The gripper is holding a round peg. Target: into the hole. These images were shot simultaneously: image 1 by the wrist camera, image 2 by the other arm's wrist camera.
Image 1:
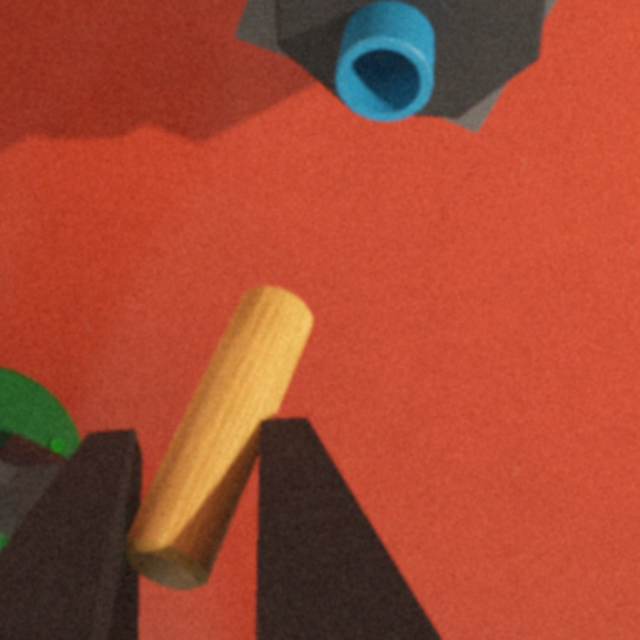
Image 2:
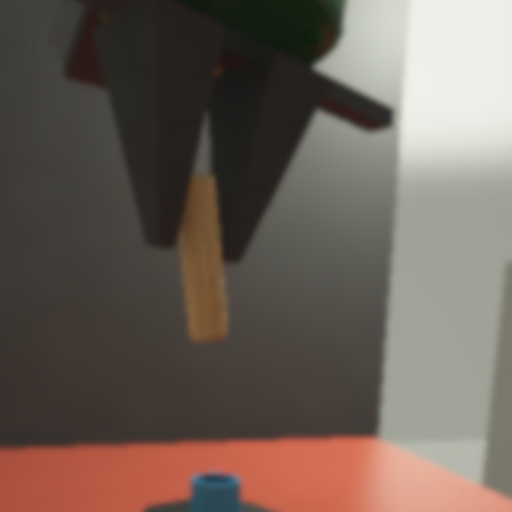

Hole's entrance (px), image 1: (383, 81)
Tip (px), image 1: (278, 308)
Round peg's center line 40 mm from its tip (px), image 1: (168, 557)
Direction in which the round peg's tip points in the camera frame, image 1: [0.26, -0.75, 0.61]
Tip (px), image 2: (209, 337)
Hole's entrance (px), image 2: (216, 478)
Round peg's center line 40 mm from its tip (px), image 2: (194, 184)
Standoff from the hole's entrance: 44.4 mm
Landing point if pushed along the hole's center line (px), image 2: (207, 491)
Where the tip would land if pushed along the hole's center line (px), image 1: (317, 135)

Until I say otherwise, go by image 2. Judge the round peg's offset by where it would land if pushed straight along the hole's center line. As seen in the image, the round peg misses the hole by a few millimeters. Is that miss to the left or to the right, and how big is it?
To the left, 2.6 mm

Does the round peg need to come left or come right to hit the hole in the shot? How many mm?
Right, 2.6 mm

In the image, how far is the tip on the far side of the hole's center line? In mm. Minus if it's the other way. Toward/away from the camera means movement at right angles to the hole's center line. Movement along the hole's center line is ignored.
-15.9

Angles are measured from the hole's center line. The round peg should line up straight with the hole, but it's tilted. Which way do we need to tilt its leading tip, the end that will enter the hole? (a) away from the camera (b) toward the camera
b

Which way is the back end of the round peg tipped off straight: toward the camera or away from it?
The back end is tipped toward the camera.

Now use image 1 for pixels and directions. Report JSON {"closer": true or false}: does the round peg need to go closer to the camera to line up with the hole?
{"closer": true}
